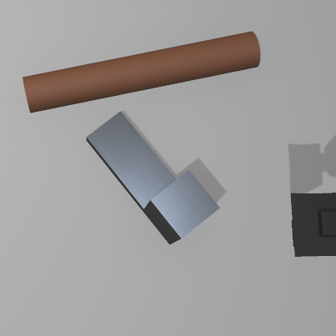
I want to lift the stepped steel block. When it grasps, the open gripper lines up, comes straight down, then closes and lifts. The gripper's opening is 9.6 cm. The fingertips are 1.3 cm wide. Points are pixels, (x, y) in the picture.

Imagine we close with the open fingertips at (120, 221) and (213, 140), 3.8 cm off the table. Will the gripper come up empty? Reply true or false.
false
